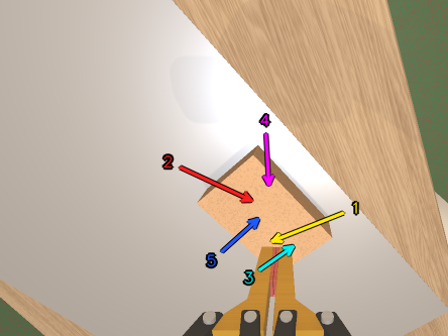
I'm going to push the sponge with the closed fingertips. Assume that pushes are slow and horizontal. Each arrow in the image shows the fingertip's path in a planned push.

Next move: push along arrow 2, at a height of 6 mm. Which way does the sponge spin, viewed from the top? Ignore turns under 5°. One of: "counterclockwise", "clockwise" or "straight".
straight
